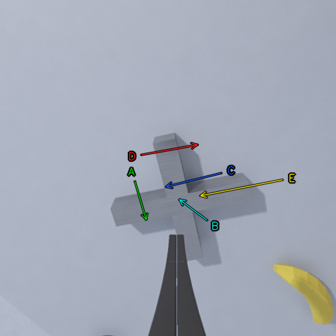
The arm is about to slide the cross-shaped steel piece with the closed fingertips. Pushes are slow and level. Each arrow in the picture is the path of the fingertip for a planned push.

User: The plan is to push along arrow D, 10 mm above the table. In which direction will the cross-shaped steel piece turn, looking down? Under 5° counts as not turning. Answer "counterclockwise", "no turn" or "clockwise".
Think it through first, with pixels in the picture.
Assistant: The push goes from (141, 154) to (197, 144).
In the picture, it goes mostly right.
The center of mass is at (179, 199).
The push's line passes above the center of mass.
Pushing right, above the center of mass, turns it clockwise.
Answer: clockwise
